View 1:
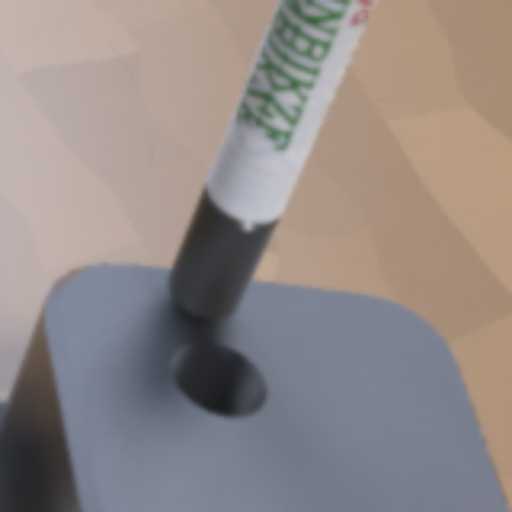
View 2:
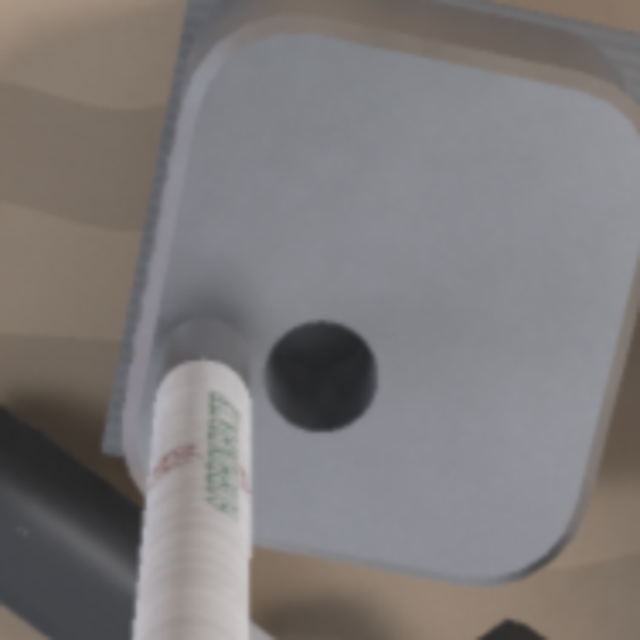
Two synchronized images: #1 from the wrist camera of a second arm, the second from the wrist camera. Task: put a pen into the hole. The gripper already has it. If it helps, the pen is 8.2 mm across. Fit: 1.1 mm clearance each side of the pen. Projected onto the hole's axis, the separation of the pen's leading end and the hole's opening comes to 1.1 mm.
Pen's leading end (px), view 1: (201, 297)
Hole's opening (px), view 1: (219, 379)
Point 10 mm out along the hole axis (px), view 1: (252, 310)
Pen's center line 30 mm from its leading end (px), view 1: (297, 70)
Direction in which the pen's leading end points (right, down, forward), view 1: [-0.34, 0.56, 0.75]
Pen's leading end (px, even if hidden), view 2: (205, 358)
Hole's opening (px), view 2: (321, 377)
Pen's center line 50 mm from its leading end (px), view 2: (196, 540)
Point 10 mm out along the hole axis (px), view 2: (322, 406)
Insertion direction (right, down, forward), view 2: [-0.01, -0.40, 0.92]
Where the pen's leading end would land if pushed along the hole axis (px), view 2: (205, 355)
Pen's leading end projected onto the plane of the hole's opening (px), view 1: (198, 304)

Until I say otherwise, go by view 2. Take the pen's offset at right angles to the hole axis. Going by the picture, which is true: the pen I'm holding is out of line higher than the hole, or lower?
higher

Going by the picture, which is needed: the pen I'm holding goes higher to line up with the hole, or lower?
lower

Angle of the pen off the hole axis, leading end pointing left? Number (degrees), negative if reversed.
0

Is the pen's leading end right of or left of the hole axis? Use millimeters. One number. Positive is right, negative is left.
-10.6

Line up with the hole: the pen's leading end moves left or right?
Right

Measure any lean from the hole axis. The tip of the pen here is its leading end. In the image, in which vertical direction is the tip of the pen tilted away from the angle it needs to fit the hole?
Up

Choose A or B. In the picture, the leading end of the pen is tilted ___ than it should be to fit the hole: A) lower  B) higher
B
